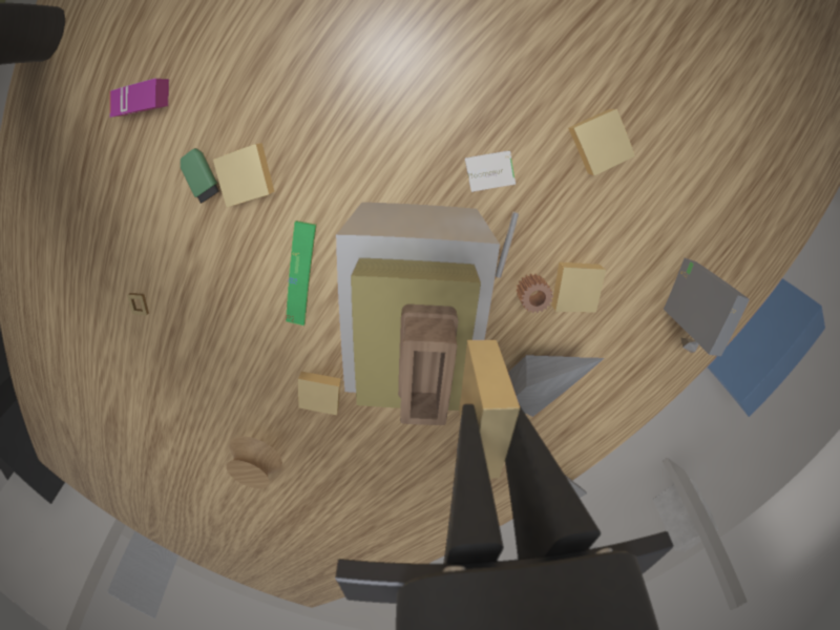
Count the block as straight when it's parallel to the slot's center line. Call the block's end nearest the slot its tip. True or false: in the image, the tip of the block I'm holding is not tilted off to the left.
False

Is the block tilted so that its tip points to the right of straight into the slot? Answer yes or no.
no

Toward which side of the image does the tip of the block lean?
Left

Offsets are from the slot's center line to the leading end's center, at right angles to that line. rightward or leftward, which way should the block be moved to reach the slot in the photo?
leftward

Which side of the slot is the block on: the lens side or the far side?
the lens side

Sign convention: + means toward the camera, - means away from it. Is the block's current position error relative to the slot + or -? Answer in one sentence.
The error is +.

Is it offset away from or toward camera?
Toward

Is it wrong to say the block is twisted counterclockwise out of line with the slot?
No
